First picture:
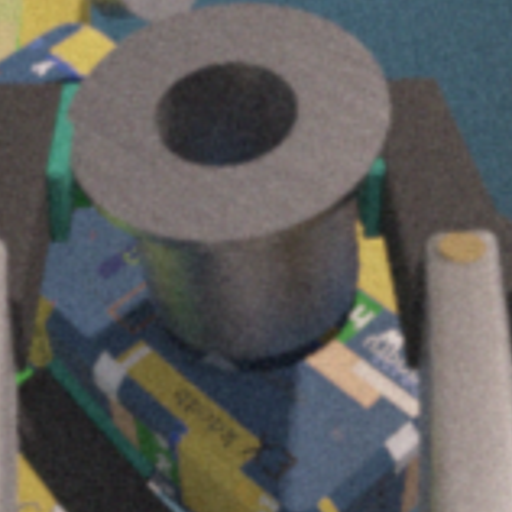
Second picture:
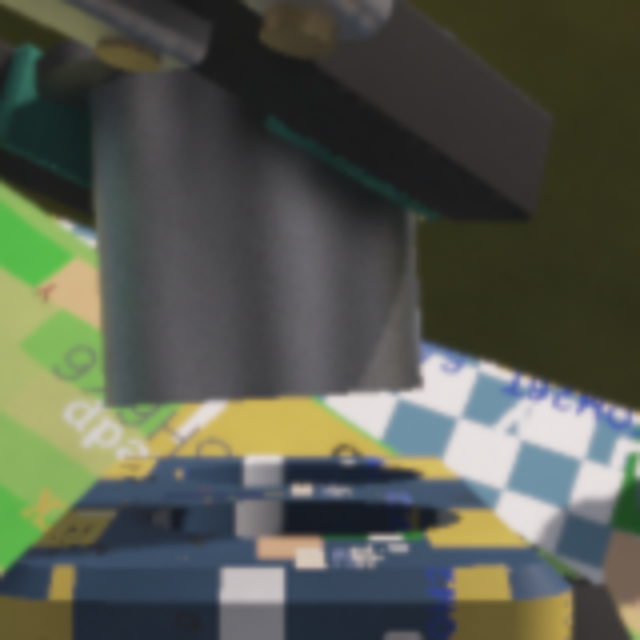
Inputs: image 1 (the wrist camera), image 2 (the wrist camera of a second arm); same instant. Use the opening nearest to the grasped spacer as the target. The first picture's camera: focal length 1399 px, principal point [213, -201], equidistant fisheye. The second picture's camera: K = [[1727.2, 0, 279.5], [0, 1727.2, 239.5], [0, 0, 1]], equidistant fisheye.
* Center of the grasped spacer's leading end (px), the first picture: [253, 270]
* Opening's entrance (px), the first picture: [255, 287]
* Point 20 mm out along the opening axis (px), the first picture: [251, 194]
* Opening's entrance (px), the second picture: [305, 517]
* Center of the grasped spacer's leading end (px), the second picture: [264, 399]
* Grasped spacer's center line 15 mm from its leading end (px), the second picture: [254, 227]
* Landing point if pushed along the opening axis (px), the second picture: [264, 522]
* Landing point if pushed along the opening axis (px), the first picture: [255, 317]

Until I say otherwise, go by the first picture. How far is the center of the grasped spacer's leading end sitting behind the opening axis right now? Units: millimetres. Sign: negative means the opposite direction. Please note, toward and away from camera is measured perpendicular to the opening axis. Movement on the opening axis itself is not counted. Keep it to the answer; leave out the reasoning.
-5

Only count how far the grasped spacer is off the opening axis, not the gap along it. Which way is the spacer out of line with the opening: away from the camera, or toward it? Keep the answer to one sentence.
It is out of line toward the camera.

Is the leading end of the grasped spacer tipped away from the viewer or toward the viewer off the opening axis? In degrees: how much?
0°

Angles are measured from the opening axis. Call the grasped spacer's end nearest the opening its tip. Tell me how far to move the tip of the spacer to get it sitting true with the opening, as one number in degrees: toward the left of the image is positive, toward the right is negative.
5°

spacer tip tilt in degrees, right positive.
5
